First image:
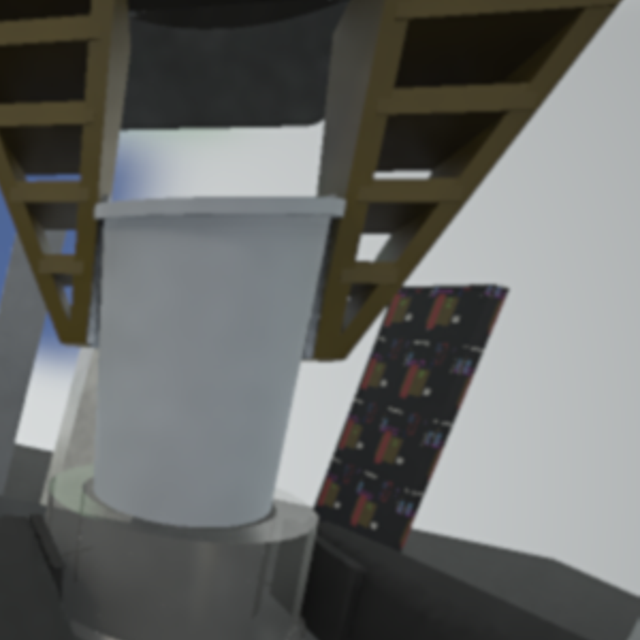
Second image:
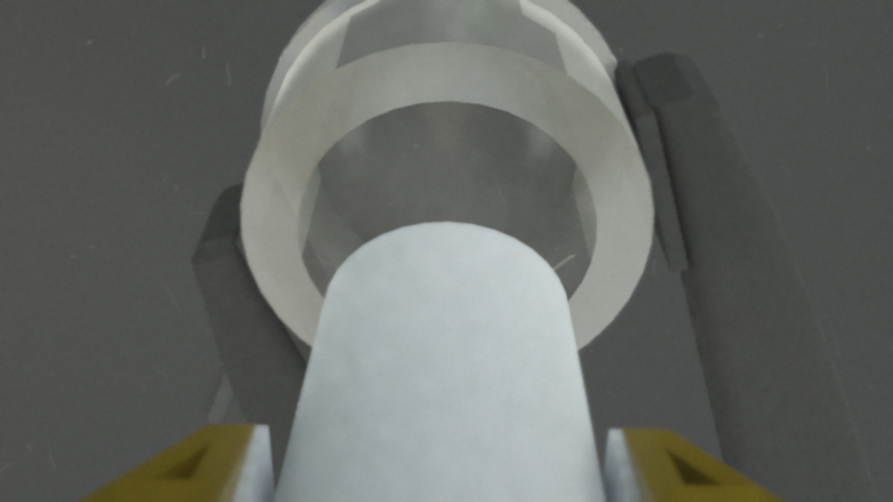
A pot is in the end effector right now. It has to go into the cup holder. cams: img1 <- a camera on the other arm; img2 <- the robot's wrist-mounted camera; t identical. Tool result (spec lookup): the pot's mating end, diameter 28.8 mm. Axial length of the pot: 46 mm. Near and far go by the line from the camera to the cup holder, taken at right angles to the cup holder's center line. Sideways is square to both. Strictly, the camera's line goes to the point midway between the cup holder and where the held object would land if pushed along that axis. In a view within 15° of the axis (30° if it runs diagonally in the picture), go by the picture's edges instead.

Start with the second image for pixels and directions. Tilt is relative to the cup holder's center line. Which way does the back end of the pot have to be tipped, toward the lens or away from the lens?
Toward the lens
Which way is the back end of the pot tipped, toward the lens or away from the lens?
Away from the lens
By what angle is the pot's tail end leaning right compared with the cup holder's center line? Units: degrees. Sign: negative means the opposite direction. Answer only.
-1
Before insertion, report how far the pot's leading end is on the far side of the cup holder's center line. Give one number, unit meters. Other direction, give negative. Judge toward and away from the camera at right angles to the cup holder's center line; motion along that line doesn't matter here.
0.0096
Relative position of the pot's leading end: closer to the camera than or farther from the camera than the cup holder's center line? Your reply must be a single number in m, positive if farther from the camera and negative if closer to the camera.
0.0096
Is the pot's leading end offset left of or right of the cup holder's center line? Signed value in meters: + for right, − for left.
-0.0001
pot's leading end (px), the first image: (178, 493)
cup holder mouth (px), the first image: (175, 495)
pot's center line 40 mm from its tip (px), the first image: (208, 246)
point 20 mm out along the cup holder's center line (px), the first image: (190, 388)
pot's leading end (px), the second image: (446, 321)
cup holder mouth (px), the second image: (446, 239)
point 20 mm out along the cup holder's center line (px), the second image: (446, 354)
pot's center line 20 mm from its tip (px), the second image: (442, 457)
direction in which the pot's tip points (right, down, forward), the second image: [0.02, -0.60, 0.80]
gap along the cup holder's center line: 0.0032 m
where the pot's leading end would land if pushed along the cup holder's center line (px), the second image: (446, 305)
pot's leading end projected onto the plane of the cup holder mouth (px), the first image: (176, 511)
